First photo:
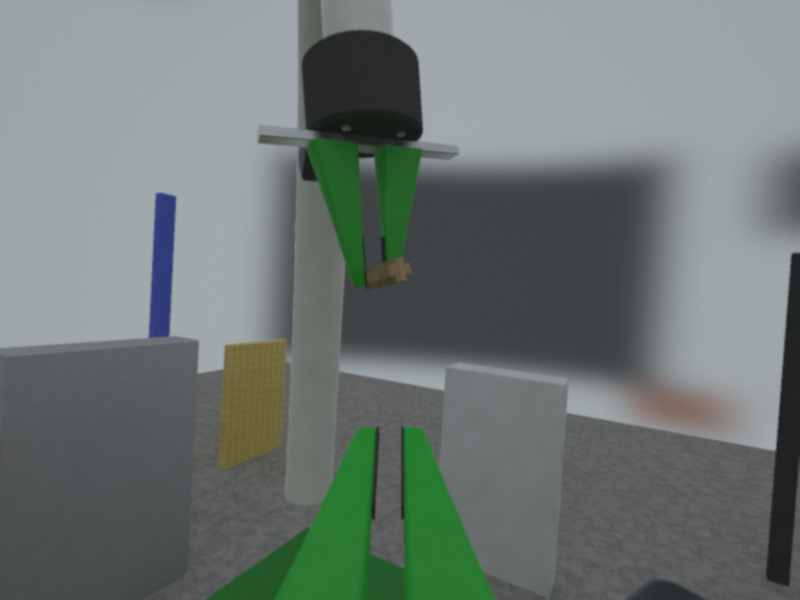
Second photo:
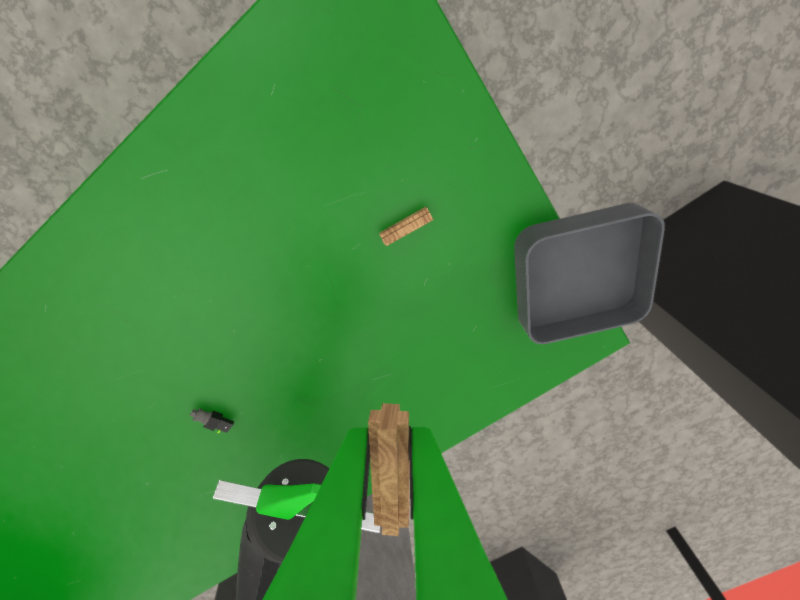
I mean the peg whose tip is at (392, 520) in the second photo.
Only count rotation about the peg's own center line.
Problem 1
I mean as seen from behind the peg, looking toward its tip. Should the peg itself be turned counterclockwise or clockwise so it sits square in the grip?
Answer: Counterclockwise

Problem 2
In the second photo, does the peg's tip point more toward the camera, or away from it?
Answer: Away

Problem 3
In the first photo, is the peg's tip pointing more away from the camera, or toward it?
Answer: Toward
